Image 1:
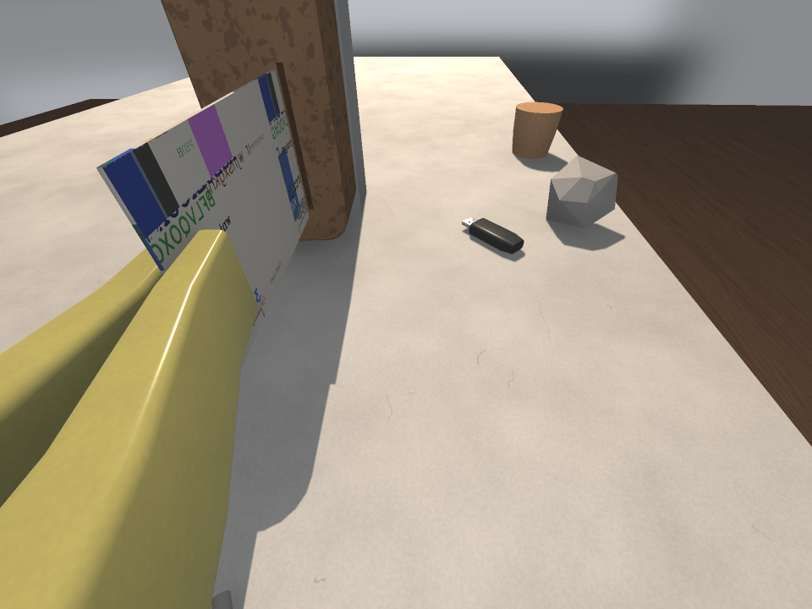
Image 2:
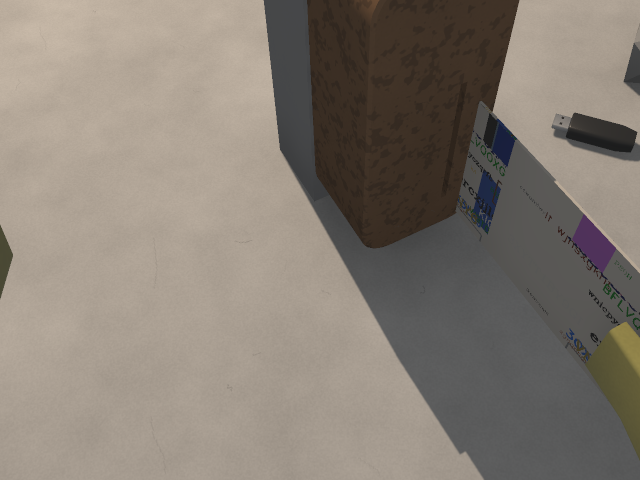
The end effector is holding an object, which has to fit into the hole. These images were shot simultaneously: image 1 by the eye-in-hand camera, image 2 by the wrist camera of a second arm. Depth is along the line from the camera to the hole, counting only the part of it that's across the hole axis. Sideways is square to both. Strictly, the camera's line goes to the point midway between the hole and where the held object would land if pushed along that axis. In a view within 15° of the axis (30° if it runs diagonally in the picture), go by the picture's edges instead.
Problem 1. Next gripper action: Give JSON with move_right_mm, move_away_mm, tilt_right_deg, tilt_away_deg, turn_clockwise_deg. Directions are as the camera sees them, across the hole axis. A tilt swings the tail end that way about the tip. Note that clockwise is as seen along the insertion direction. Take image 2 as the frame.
{"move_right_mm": -0.2, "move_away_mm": -0.3, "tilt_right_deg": 0, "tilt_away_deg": 0, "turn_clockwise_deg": 0}
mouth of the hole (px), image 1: [297, 146]
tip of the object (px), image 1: [293, 153]
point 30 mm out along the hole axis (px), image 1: [275, 175]
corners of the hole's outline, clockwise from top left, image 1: [275, 62], [282, 62], [314, 209], [308, 209]
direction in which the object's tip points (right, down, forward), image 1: [0.00, -0.67, 0.74]
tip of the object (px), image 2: [467, 160]
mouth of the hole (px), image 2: [452, 145]
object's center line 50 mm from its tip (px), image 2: [564, 273]
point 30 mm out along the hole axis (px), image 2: [506, 207]
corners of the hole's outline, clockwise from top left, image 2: [461, 84], [467, 81], [445, 195], [440, 198]
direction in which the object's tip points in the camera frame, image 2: [-0.46, -0.72, 0.52]
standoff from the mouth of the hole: 8.0 mm
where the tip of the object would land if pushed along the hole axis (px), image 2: [453, 145]
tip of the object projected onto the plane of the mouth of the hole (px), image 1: [298, 146]
